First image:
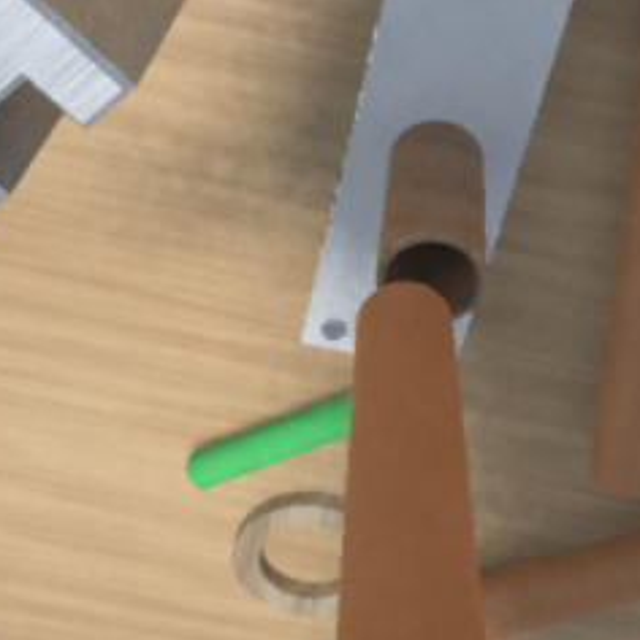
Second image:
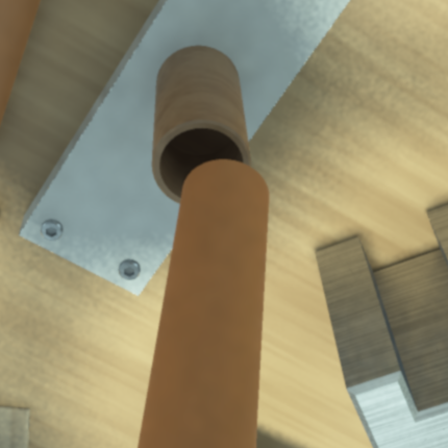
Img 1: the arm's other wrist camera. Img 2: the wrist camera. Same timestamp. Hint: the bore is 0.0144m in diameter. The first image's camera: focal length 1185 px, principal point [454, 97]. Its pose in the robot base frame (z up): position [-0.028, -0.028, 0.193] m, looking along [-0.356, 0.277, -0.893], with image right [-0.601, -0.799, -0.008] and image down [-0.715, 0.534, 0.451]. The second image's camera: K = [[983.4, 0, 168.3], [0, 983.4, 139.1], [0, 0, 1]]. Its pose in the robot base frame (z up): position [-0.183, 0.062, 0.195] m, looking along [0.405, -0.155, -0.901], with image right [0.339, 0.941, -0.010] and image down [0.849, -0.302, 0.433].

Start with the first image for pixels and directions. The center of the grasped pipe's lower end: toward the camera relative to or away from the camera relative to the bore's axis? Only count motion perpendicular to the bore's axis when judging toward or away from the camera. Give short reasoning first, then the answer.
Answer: The first image: tip at [404, 325], bore at [431, 281]
The second image: tip at [225, 195], bore at [201, 166]
Let g be the gap along the axis, d the offset away from the first image's camera, and s the offset to the right in the first image
s ≈ -3.6 mm
In the first image it looks 6.6 mm out along the axis: 0.58 g + 0.81 d + 0.01 s = 6.6
In the second image it looks 4.9 mm out along the axis: 0.46 g - 0.81 d - 0.36 s = 4.9
Solving: g = 9.8 mm, d = 1.1 mm
Final answer: away

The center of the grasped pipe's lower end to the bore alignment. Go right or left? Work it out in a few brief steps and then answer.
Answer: Tip at [404, 325], bore at [431, 281]
Gap along the axis ≈ 9.8 mm
Pushed straight in, it lands at [407, 285]
Its miss has a component of 23.5 px left
Scale that way ≈ 6.58 px/mm
Offset = 23.5 / 6.58 = 3.6 mm
Final answer: right

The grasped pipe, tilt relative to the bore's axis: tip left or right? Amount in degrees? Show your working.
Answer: Tip at [404, 325]
50 mm back along its center line: [409, 551]
If it were straight, that would be at [383, 615]
The difference has a component of 22.3 px right
At about 9.45 px/mm, that's 22.3 / 9.45 = 2.4 mm
Its tail end leans asin(2.4 / 50) = 3° that way, so its tip points left
Final answer: 3 deg left

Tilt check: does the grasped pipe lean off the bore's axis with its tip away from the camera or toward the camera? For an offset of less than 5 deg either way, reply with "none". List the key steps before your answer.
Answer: If it were straight, the grasped pipe would be seen about 38° from end-on
It's seen about 28° from end-on
Its tail end leans 38 - 28 = 10° toward the camera, so its tip points away from the camera
Final answer: away
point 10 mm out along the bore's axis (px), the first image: [429, 321]
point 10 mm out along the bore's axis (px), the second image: [202, 194]
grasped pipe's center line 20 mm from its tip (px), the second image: [216, 278]
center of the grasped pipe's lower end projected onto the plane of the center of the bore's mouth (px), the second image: [223, 167]

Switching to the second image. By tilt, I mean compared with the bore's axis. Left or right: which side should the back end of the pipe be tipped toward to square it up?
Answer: Right

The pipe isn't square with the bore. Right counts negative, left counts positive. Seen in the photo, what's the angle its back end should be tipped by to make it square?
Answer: -7°
